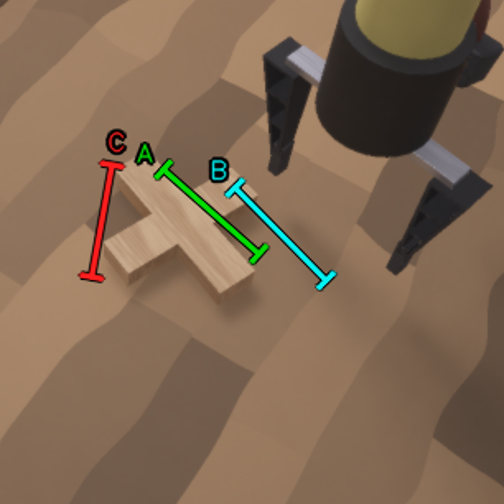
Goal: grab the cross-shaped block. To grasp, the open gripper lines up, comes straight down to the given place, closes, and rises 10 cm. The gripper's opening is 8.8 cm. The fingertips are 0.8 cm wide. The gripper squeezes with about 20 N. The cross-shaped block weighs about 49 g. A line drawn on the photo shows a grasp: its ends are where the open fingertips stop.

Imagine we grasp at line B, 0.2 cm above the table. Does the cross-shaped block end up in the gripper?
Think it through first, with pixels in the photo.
Open fingertips: [235, 187] and [326, 280]
Way in: a finger hits the cross-shaped block at [231, 178].
Answer: No
